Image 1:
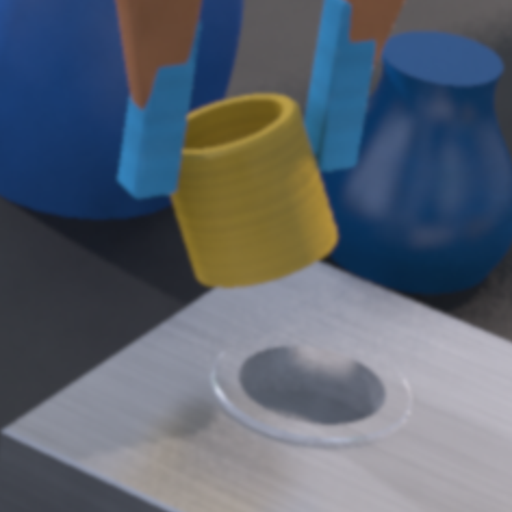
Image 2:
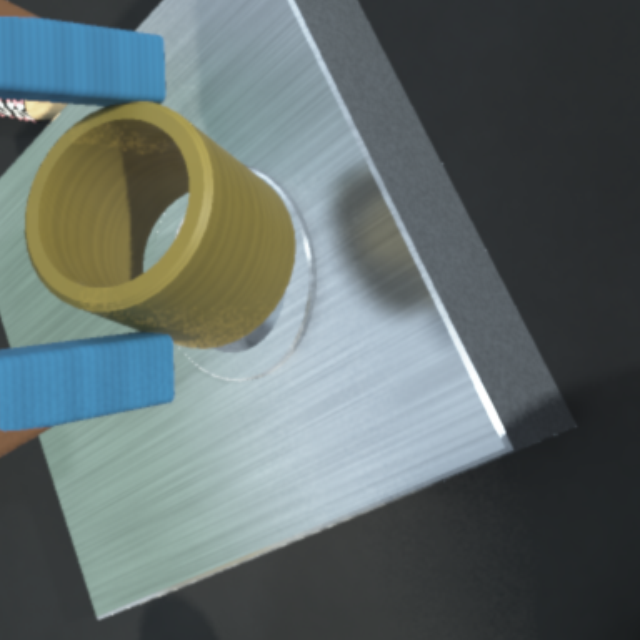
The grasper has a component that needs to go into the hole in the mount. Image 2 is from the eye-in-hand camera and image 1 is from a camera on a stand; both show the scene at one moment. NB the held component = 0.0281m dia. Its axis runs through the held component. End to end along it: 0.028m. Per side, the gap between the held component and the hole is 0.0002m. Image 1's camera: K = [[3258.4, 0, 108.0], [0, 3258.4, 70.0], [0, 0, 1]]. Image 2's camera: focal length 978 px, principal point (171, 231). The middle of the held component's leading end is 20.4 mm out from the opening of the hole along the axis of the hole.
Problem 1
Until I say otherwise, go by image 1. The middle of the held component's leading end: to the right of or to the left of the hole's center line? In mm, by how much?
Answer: 12.6 mm left

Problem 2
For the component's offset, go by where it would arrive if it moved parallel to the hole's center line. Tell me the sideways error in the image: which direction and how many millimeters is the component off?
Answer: Left, 12.6 mm

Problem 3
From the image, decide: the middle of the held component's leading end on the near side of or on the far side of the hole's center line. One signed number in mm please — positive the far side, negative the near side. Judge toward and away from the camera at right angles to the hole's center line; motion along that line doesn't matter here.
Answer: +11.0

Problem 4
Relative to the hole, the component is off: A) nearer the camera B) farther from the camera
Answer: B

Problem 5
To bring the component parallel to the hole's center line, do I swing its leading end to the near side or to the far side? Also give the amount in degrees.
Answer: 4 deg to the far side

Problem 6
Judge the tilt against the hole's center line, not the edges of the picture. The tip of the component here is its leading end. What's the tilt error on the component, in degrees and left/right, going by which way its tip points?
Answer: 24° right

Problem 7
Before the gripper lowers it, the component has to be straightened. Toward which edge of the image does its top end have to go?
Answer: Right

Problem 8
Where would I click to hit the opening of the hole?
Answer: (312, 384)

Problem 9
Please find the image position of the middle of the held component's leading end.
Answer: (266, 253)

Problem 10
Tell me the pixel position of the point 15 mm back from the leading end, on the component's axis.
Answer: (244, 183)

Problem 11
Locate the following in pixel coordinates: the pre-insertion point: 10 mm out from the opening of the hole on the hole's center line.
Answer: (319, 339)

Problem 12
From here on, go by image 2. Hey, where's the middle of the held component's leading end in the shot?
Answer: (208, 256)

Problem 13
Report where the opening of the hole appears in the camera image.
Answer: (225, 272)

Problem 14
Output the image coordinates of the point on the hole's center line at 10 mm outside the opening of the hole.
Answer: (184, 275)

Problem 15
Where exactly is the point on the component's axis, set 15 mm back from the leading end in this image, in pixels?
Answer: (159, 228)

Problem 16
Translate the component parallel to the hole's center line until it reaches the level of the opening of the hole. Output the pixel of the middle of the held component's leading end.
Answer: (295, 250)

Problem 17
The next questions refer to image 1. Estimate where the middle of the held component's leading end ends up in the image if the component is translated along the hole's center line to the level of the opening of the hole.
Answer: (252, 344)

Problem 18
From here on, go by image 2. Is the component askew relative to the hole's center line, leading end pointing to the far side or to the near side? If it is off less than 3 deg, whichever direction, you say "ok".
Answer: Far side

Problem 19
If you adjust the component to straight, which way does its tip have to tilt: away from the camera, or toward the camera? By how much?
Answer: Toward the camera, 19 degrees
